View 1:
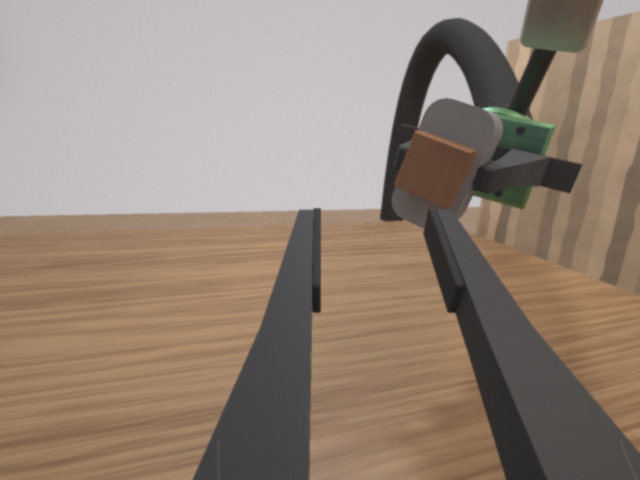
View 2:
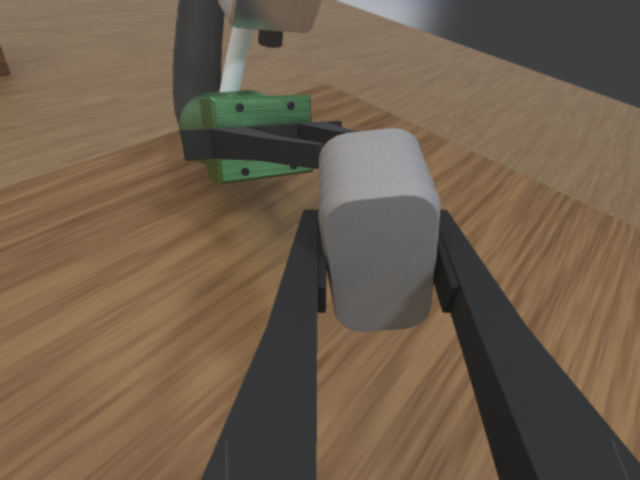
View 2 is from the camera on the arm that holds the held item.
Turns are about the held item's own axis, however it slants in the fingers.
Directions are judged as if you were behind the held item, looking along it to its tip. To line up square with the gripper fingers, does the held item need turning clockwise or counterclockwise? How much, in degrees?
clockwise, 7 deg
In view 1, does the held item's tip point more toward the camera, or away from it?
toward
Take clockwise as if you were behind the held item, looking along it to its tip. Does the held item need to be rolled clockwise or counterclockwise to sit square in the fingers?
clockwise
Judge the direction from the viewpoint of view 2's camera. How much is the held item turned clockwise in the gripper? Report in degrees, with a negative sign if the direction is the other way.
-7
